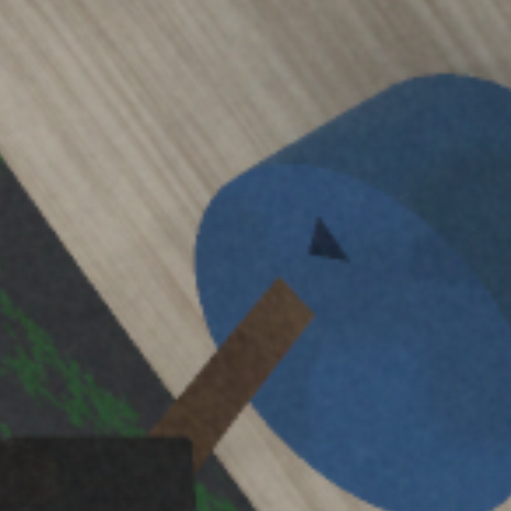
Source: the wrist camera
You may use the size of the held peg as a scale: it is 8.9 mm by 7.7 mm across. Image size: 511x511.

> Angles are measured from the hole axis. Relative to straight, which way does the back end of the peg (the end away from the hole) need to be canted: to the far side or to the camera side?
Far side
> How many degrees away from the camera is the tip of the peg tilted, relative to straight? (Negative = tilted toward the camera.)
4°
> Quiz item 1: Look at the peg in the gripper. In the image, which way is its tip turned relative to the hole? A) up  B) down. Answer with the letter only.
A
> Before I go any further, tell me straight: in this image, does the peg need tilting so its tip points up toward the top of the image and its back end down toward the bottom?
No
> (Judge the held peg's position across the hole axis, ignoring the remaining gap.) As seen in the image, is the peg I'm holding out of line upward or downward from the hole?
downward
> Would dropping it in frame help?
No
